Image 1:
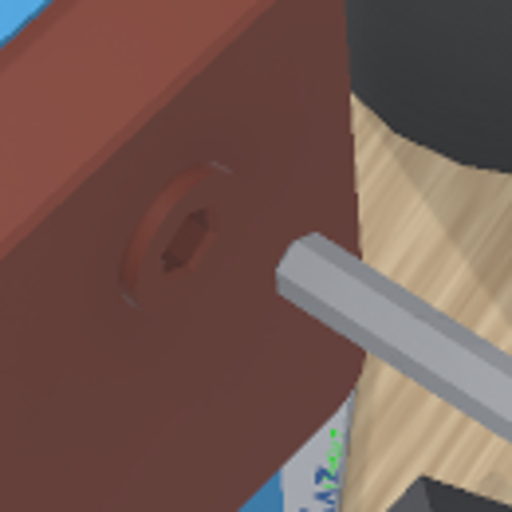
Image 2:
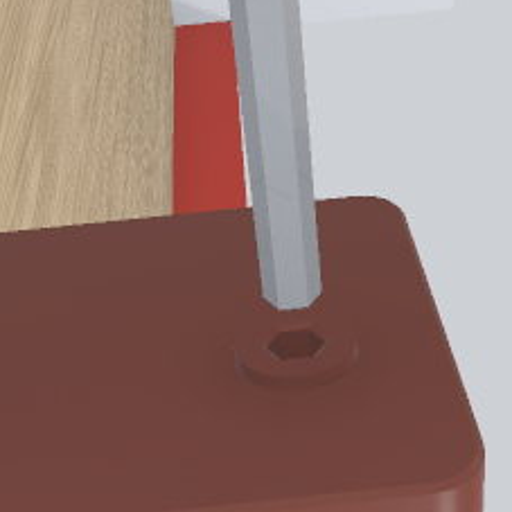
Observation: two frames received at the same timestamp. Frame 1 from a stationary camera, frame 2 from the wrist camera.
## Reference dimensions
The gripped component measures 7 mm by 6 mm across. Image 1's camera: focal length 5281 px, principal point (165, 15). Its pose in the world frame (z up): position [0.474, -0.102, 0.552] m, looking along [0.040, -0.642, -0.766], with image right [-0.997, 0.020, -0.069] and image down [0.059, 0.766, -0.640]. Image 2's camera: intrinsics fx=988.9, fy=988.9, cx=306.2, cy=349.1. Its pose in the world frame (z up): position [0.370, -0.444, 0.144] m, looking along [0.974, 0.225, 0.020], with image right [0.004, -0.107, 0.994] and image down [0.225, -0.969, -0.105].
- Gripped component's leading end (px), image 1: (293, 260)
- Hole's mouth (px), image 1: (190, 243)
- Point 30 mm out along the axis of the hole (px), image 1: (430, 399)
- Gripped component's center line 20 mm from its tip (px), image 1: (455, 363)
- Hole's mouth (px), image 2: (295, 340)
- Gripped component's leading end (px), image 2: (292, 297)
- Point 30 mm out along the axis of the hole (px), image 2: (273, 118)
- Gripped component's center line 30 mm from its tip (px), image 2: (268, 49)
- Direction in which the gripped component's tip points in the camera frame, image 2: [0.07, 0.82, 0.57]
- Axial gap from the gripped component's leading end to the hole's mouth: 9 mm
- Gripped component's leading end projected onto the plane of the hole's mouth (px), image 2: (298, 360)
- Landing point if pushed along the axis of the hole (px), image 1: (221, 213)
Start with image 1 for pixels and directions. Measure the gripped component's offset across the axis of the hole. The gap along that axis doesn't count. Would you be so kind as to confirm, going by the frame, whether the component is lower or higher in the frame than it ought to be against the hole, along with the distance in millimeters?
Higher, 4 mm
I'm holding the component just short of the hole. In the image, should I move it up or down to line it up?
down
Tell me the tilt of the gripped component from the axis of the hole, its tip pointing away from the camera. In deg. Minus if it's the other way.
0
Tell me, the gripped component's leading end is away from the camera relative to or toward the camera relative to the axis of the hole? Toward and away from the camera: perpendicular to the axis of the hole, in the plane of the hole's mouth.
Away
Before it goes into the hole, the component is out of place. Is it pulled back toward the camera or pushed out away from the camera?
Pushed out
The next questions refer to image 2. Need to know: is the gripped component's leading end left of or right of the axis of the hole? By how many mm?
0 mm
